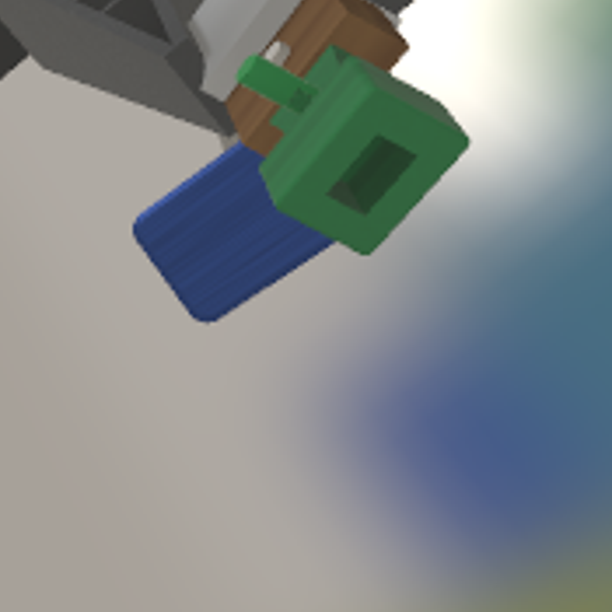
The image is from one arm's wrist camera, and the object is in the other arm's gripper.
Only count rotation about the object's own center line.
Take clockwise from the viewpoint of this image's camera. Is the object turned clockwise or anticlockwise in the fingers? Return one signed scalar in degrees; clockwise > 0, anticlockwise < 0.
-19
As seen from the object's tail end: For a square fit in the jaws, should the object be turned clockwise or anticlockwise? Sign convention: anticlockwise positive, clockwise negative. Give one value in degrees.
19
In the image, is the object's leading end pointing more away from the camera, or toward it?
Toward
